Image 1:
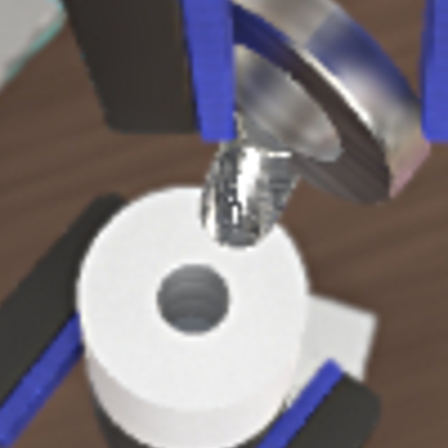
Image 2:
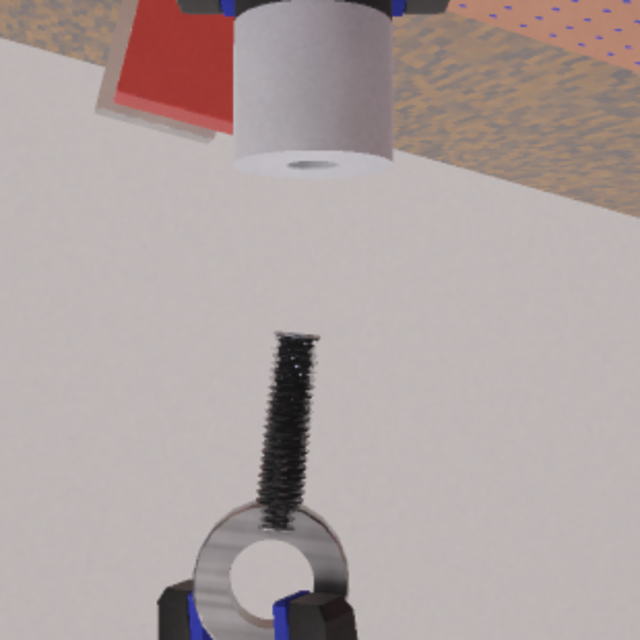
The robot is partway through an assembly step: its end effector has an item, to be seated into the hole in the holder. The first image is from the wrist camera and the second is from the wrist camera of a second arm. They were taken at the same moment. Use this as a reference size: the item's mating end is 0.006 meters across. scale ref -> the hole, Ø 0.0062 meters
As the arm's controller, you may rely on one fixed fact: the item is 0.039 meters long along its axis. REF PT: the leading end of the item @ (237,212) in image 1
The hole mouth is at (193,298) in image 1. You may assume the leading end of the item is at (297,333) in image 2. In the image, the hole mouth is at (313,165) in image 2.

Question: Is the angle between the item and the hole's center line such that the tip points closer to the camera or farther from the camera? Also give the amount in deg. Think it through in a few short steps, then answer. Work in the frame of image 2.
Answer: If it were straight, the item would be seen about 90° from end-on
It's seen about 90° from end-on
Its rear end leans 90 - 90 = 0°
So: 0°

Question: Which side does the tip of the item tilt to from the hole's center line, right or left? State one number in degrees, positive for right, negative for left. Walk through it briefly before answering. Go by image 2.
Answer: Tip at (297,333)
30 mm back along its center line: (270,586)
If it were straight, that would be at (296,588)
The difference has a component of 26.0 px left
At about 8.44 px/mm, that's 26.0 / 8.44 = 3.1 mm
Its rear end leans asin(3.1 / 30) = 6° that way, so its tip points right
So: 6

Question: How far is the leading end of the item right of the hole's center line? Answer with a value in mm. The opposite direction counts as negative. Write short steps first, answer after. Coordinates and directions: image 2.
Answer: Tip at (297,333), hole at (313,165)
Gap along the axis ≈ 20.2 mm
Pushed straight in, it lands at (297,169)
Its miss has a component of 15.8 px left
Scale that way ≈ 8.17 px/mm
Offset = 15.8 / 8.17 = 1.9 mm
So: -1.9

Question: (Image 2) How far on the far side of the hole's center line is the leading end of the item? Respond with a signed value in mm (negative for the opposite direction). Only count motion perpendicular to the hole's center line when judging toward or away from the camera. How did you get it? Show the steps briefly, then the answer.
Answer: Image 2: tip at (297,333), hole at (313,165)
Image 1: tip at (237,212), hole at (193,298)
Let g be the gap along the axis, d the offset away from image 2's camera, and s the offset to the right in image 2
s ≈ -1.9 mm
In image 2 it looks 20.3 mm out along the axis: 0.98 g + 0.18 d = 20.3
In image 1 it looks 6.6 mm out along the axis: 0.29 g + 0.77 d + 0.57 s = 6.6
Solving: g = 20.3 mm, d = 2.3 mm
So: 2.3

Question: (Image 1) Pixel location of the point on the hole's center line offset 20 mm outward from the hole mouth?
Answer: (196,221)

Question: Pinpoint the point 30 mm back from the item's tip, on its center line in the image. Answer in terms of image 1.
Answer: (295,77)

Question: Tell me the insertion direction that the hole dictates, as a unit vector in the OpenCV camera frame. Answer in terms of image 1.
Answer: [-0.07, 0.12, 0.99]

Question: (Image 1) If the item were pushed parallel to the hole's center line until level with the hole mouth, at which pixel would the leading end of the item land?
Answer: (229,290)

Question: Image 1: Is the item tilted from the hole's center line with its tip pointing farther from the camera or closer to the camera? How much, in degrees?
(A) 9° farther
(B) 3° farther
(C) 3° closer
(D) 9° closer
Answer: B

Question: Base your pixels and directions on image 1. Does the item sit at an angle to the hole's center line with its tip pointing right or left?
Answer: Left

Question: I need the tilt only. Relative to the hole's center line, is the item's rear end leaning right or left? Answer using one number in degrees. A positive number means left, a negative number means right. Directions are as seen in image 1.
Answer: -5
